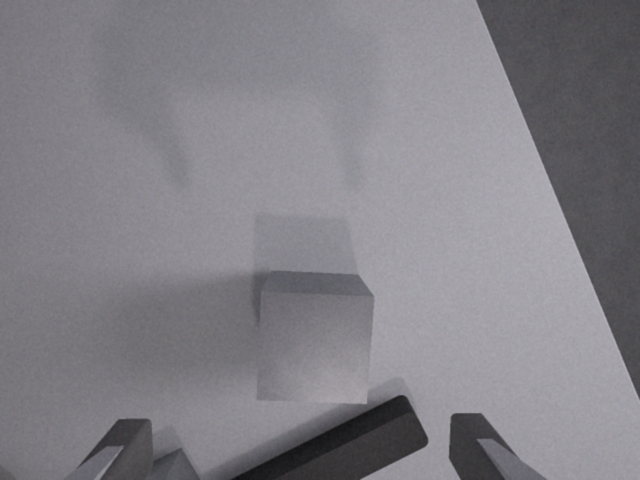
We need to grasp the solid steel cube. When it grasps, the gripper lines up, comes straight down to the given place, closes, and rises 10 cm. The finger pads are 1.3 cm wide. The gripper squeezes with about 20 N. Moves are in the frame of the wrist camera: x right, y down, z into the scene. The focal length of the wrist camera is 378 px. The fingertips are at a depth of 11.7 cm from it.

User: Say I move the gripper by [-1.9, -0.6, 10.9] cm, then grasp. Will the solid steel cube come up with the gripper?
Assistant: No
